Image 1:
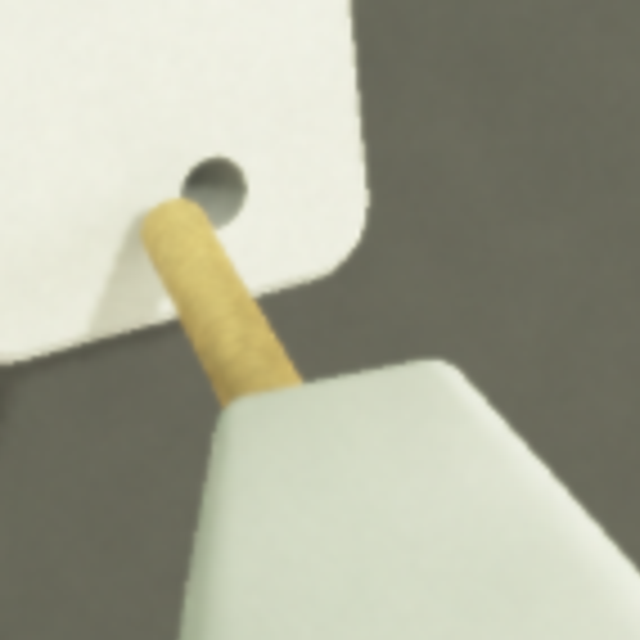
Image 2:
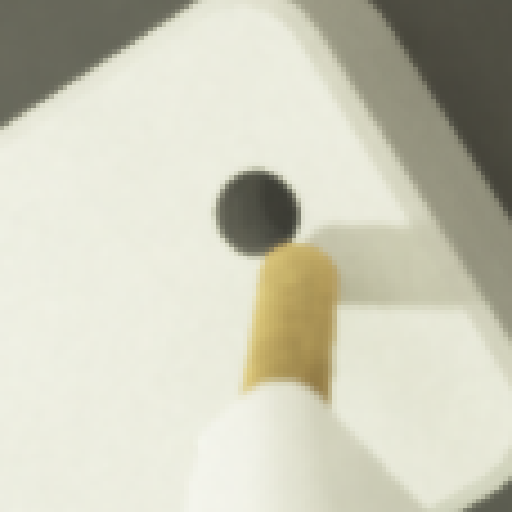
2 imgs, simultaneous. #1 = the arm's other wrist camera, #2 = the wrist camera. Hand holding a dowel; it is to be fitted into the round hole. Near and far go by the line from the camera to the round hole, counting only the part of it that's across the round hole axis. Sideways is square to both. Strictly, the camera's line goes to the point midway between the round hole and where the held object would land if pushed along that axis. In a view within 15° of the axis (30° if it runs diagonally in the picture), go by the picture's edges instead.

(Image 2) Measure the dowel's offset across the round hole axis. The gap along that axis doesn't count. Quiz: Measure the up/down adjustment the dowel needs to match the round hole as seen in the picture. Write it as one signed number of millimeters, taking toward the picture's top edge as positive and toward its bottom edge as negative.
+4 mm
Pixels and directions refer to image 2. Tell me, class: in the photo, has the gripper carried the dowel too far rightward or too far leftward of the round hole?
It has carried it too far rightward.
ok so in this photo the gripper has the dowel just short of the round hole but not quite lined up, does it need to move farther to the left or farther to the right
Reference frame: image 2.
farther to the left
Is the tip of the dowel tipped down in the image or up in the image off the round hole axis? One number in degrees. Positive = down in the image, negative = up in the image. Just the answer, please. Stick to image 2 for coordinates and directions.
-12.1
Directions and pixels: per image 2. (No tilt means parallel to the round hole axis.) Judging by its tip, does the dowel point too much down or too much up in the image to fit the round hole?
up
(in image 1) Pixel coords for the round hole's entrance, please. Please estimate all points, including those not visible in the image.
[213, 193]
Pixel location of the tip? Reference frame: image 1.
[172, 228]
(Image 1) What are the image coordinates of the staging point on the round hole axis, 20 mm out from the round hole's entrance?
[350, 274]
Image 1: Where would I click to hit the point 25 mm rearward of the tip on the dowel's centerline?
[249, 371]
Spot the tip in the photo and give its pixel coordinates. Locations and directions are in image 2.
[298, 277]
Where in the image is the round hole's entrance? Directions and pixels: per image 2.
[257, 213]
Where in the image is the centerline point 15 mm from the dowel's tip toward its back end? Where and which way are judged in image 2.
[289, 365]
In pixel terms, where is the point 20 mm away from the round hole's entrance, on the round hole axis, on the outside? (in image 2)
[177, 248]
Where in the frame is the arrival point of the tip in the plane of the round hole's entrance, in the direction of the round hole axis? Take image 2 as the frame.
[307, 272]
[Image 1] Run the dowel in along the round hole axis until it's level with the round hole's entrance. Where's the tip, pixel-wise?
[157, 218]
